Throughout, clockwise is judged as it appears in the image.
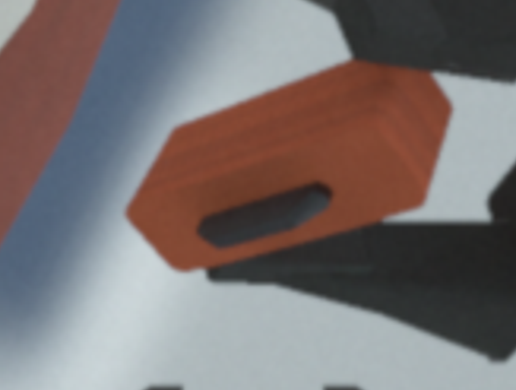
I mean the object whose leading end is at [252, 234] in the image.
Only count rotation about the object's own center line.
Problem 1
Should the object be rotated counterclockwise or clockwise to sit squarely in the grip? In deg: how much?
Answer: Counterclockwise, 30 deg
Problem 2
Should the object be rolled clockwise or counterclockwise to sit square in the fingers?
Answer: Counterclockwise
